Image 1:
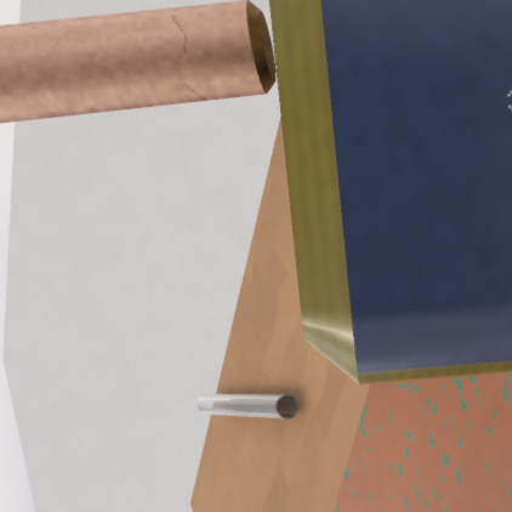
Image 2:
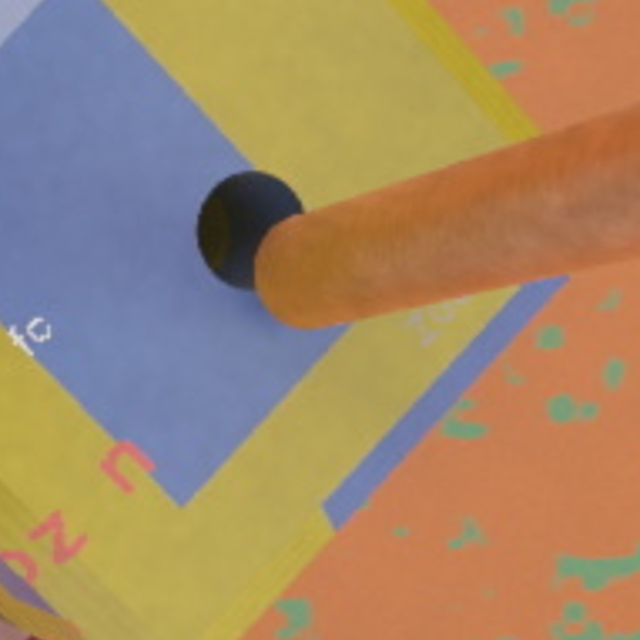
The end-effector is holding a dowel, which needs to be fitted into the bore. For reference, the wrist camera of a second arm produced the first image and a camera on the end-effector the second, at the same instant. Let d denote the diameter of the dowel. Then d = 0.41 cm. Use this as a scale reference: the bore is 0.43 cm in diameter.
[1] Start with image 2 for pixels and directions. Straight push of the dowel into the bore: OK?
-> No. Swing the dowel's rear end 6 degrees down in the image, pivoting on its leading end. Move the dowel 2 mm up in the image and 2 mm toward the camera. Then slide it straight in.
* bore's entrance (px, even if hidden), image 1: (297,94)
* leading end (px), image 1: (268,46)
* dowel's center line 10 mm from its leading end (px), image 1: (43,70)
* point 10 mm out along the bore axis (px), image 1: (67,102)
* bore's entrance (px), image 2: (252,231)
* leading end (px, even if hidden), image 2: (303,273)
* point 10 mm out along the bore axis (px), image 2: (350,228)
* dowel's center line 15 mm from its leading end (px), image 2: (468,228)
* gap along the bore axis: 1 mm
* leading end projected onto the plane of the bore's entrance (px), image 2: (292,273)
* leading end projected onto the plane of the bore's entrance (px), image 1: (292,46)
